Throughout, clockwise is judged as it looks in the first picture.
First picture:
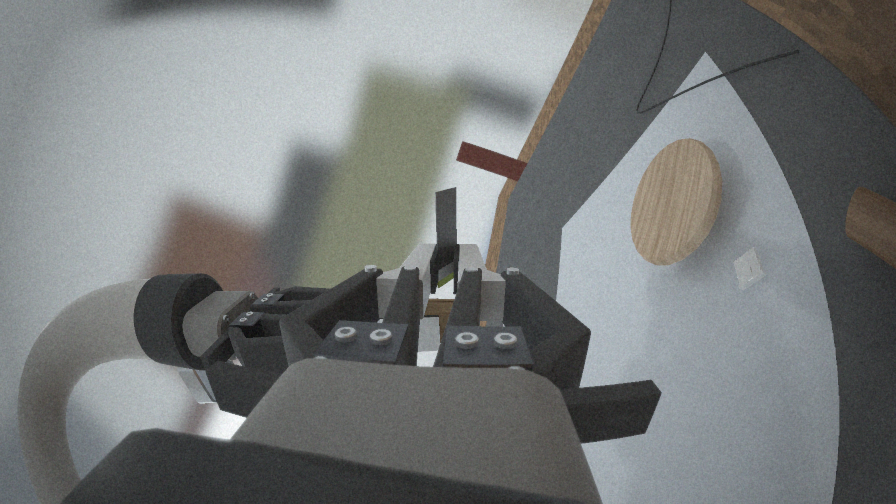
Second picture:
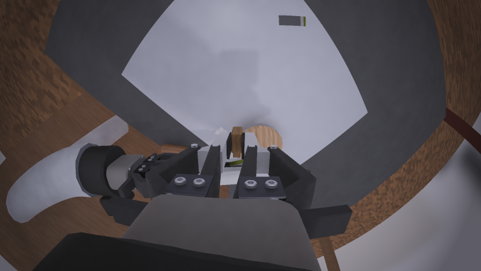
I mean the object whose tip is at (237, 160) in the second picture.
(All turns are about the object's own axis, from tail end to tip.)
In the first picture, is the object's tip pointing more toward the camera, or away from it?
away

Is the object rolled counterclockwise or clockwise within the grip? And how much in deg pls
30° clockwise
